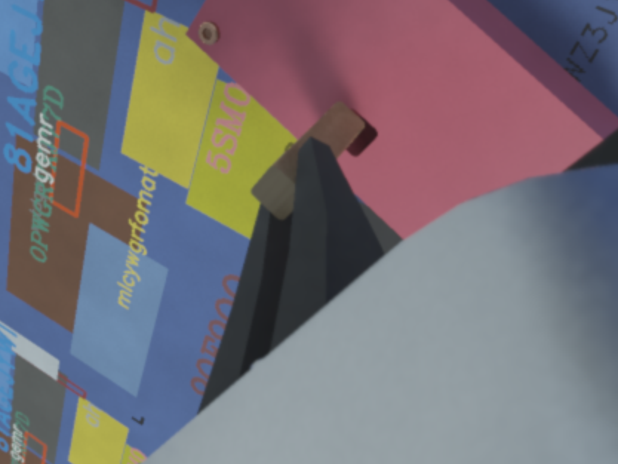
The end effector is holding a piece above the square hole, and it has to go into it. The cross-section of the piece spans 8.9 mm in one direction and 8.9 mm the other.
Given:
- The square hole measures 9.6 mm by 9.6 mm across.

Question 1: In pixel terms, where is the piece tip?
(341, 124)
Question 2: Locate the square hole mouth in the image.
(353, 133)
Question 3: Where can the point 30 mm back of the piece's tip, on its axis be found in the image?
(294, 175)
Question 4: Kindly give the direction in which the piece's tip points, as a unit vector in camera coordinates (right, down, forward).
[0.43, -0.43, 0.79]
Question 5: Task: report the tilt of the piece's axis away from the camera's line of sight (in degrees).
28 degrees
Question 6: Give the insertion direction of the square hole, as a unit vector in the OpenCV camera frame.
[0.46, -0.40, 0.79]
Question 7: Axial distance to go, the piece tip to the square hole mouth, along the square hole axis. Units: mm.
0.3 mm
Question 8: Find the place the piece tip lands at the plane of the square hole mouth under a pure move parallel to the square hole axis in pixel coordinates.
(342, 123)
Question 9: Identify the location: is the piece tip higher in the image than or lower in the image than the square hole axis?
Higher
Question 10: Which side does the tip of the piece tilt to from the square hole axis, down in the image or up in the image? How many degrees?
Up, 1 degree
